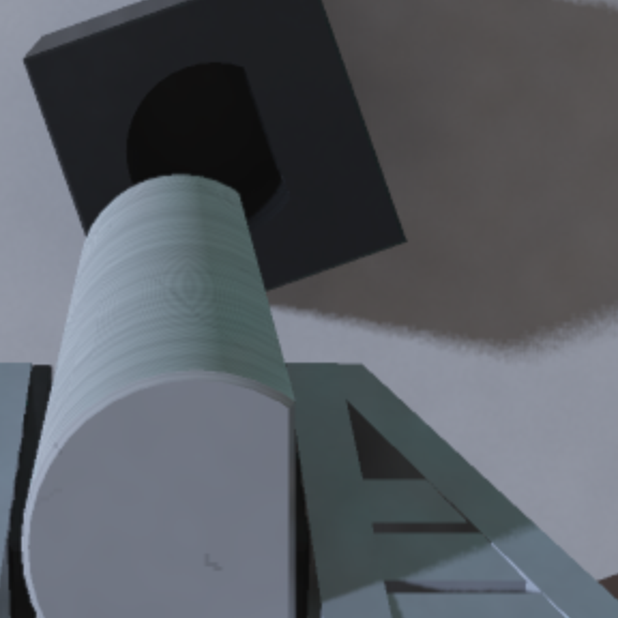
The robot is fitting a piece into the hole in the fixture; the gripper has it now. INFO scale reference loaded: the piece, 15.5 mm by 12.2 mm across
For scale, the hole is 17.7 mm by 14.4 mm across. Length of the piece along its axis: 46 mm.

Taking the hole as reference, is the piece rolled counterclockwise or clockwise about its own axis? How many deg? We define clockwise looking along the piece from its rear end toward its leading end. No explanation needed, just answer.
clockwise, 19.5°
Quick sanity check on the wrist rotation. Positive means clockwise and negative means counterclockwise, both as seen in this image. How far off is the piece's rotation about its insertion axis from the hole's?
19.5°
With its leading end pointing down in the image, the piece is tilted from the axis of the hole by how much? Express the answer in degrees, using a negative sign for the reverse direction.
0.0
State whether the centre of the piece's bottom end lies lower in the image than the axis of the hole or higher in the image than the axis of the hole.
lower
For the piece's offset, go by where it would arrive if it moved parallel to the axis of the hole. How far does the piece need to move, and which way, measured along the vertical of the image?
4 mm toward the top
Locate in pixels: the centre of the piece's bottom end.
(180, 275)
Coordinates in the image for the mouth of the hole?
(215, 151)
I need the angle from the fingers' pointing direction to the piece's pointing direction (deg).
17.9°
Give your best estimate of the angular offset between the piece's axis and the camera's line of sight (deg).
14.7°
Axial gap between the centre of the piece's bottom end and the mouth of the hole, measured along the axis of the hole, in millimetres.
Hard to tell from nearly end-on: about 29 to 44 mm. A look from the side would settle it.
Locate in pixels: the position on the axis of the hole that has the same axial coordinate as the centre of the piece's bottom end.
(231, 226)
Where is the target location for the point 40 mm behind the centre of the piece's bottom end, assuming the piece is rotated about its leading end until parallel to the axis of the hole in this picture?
(192, 491)
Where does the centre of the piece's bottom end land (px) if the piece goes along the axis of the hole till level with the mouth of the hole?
(175, 188)
